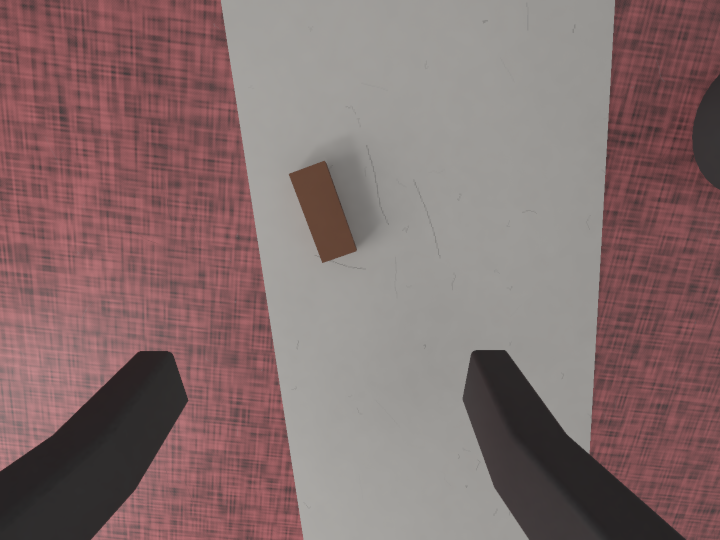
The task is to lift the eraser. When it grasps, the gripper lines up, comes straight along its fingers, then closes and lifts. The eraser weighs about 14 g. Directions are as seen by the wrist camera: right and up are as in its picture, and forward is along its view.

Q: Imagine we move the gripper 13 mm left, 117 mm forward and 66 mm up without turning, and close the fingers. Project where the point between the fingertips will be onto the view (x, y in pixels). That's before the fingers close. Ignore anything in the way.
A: [323, 212]

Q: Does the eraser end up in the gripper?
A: Yes
